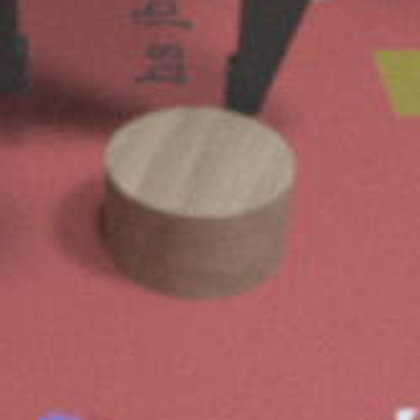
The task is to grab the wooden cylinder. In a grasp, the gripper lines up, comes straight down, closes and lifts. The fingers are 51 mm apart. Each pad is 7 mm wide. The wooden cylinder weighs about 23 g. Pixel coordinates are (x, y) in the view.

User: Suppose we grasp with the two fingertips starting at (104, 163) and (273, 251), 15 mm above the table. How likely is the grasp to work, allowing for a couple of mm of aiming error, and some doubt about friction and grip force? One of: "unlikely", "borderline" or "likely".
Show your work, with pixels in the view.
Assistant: Way in: clear.
The fingers overlap it by 10 mm from their tips.
Width at the pads: 43 mm
Once gripped, the pads press on it about 5° from head-on.
Weight: about 23 g
Center of mass: (197, 200), 6 mm horizontally from the middle of where it's gripped
The pads can hold that.
Answer: likely
